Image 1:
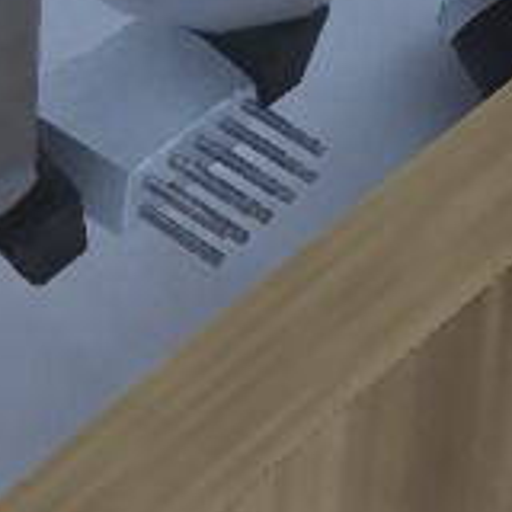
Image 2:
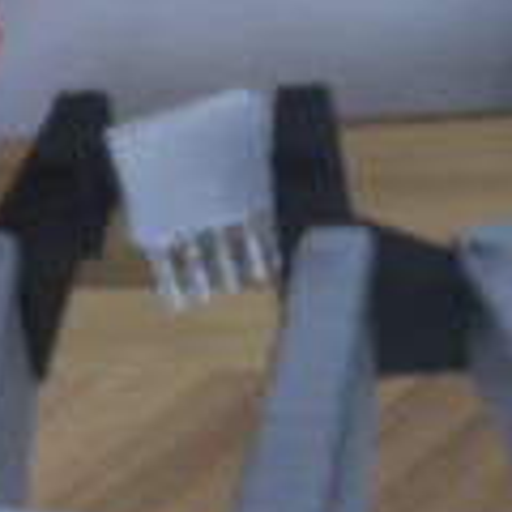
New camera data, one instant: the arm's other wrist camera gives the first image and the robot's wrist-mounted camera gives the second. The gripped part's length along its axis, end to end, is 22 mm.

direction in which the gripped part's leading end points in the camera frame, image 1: [0.76, 0.59, -0.25]
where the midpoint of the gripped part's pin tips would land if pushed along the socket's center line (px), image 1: (305,242)
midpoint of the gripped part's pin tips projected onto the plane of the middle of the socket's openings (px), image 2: (232,313)

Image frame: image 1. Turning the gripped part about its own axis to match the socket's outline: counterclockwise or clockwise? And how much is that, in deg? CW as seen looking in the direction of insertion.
24 degrees clockwise

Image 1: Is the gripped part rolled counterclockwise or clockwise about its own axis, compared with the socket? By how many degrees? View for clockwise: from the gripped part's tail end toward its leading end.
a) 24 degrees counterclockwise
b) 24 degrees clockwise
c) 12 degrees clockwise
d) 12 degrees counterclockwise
a

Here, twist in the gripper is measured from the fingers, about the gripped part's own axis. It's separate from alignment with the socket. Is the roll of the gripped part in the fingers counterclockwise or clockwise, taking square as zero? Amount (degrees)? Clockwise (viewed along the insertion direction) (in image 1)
22 degrees counterclockwise

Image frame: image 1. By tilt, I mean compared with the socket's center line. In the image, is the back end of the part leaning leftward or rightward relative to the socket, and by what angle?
Leftward, 16°
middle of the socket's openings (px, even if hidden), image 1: (278,269)
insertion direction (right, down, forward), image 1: [0.64, 0.77, 0.06]
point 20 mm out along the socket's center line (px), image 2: (222,116)
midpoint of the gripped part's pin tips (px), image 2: (229,285)

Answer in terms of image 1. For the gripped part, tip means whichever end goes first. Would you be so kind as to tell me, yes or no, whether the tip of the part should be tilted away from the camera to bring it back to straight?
Yes

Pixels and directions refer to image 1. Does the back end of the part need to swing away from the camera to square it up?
No
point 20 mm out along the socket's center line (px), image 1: (144,112)
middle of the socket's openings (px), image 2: (237,250)

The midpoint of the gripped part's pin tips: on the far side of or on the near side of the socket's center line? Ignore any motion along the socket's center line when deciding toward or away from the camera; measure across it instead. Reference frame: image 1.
near side

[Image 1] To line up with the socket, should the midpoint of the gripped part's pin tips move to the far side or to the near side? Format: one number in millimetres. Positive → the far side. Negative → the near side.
+12.9
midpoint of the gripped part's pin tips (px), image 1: (273,204)
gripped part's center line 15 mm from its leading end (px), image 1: (136,118)
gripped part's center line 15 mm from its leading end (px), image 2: (193,168)
